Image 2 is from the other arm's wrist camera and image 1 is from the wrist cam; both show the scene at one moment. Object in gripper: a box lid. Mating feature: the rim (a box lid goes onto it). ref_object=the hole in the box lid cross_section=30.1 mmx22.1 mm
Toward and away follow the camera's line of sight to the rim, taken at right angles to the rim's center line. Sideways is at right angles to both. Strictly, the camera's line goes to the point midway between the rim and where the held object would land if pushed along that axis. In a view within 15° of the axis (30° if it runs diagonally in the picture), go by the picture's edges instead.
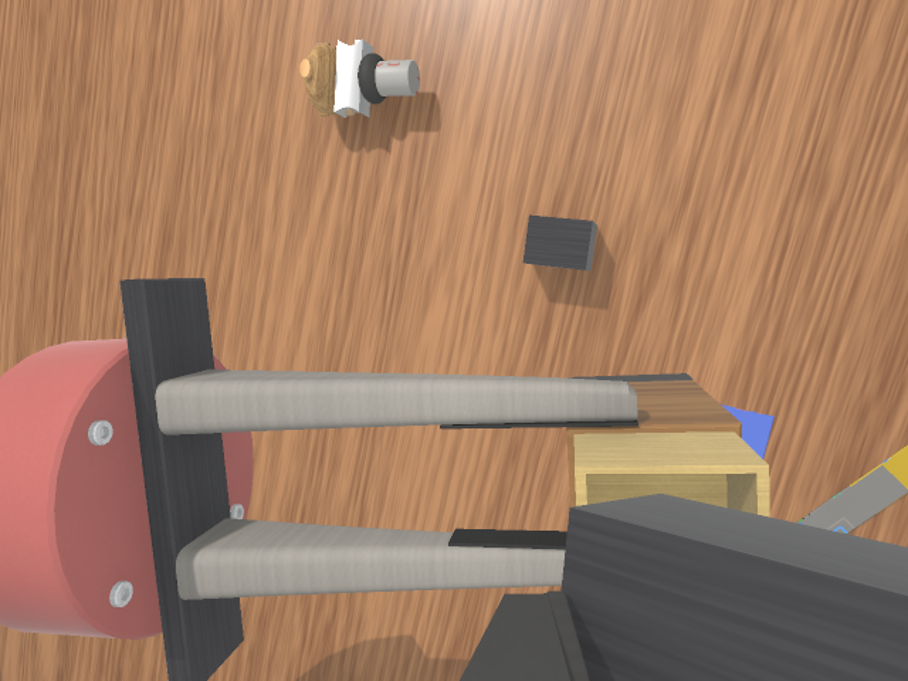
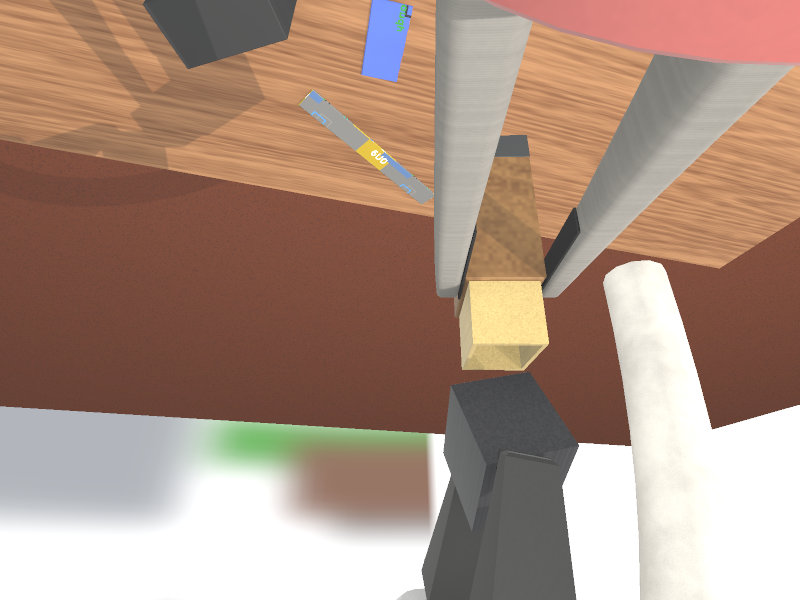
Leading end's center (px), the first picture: (776, 617)
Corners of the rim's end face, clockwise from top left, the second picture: (473, 343), (549, 343), (523, 370), (461, 370)
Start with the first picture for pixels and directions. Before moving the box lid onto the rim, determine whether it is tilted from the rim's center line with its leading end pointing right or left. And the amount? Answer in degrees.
Right, 21°
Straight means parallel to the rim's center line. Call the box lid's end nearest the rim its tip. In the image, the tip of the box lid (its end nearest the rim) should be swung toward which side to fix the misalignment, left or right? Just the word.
left
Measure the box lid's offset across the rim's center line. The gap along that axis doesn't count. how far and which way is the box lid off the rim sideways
8 mm right
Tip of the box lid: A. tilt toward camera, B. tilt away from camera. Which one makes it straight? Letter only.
A
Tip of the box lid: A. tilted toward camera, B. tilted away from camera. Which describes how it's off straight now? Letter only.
B
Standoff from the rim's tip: 16 mm
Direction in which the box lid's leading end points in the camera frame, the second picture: [-0.22, -0.58, 0.79]
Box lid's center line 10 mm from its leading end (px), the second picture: (496, 438)
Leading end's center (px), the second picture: (483, 413)
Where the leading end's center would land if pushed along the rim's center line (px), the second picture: (480, 367)
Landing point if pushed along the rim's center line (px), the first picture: (743, 561)
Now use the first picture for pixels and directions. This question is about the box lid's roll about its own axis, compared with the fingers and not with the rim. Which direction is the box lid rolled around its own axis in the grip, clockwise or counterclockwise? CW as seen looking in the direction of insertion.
Clockwise
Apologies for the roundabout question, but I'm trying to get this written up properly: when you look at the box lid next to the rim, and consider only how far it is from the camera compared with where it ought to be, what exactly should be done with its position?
Move it closer to the camera
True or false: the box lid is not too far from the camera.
False
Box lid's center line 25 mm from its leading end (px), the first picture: (714, 671)
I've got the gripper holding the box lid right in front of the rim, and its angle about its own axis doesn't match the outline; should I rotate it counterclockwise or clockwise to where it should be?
Rotate it 5° counterclockwise.
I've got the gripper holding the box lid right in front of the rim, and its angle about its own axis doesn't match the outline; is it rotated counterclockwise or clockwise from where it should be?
It's rotated 5° clockwise from where it should be.
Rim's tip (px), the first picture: (670, 530)
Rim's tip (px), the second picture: (501, 358)
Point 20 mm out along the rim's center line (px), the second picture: (506, 422)
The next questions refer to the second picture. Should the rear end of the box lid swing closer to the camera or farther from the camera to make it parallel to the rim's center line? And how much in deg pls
Farther, 27°
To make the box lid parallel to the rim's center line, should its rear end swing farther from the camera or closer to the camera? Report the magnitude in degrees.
Farther, 27°
